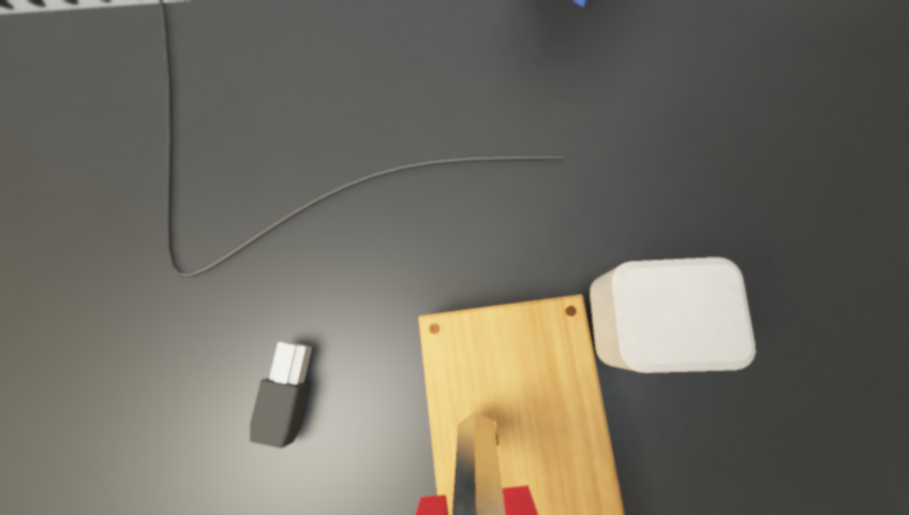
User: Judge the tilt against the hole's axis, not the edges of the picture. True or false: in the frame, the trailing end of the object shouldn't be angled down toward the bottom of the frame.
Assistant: True
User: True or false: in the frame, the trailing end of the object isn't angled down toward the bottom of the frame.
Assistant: False
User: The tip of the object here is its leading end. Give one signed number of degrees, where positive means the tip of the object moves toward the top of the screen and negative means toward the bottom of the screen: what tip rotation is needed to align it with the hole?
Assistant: -14
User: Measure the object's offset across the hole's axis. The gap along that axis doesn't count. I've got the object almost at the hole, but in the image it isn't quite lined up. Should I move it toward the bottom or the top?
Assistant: bottom
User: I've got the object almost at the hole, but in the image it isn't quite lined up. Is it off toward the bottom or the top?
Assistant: top
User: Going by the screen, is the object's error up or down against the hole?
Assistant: The error is up on the screen.
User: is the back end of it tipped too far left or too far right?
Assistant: right
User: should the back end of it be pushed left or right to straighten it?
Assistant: left
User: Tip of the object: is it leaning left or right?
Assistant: Left.
